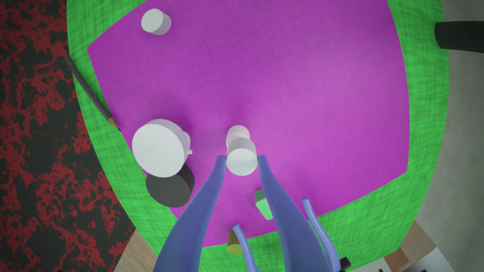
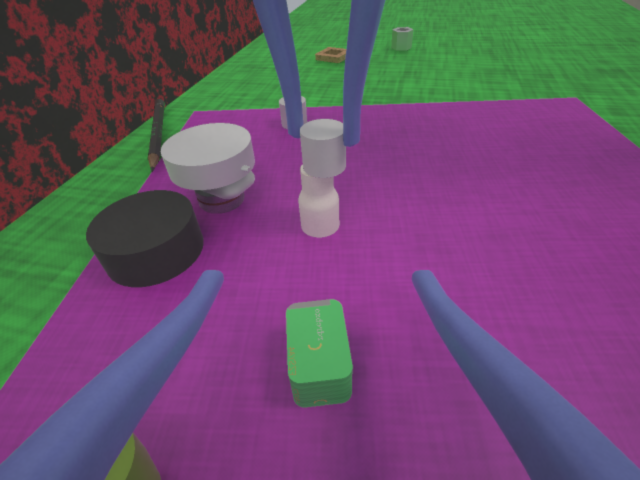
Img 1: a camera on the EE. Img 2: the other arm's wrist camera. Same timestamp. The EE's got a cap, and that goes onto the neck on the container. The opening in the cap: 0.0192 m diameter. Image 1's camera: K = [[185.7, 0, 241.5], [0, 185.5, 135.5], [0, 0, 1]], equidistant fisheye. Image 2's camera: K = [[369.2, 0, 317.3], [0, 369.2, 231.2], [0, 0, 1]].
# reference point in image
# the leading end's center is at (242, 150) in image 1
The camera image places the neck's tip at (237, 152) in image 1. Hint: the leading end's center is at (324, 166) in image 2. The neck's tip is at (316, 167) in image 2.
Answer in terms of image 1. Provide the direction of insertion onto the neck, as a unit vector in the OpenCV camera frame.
[0.00, -0.35, 0.94]
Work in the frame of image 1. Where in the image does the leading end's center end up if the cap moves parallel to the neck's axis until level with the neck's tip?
(242, 150)
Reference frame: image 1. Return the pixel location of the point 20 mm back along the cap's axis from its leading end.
(242, 161)
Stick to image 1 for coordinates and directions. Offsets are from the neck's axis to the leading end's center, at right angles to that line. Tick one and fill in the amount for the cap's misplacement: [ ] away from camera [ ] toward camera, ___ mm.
Toward camera, 2.2 mm
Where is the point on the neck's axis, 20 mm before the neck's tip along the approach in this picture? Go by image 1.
(237, 164)
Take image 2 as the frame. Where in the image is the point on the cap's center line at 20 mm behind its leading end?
(322, 131)
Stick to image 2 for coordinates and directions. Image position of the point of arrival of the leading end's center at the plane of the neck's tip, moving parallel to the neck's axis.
(324, 166)
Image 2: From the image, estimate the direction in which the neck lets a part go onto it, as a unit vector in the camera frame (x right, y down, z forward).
[0.05, 0.75, 0.66]
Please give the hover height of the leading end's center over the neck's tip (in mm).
0.1 mm
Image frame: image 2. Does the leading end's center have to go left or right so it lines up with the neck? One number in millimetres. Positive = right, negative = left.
-4.2
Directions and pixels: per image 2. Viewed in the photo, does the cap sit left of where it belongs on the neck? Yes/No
No
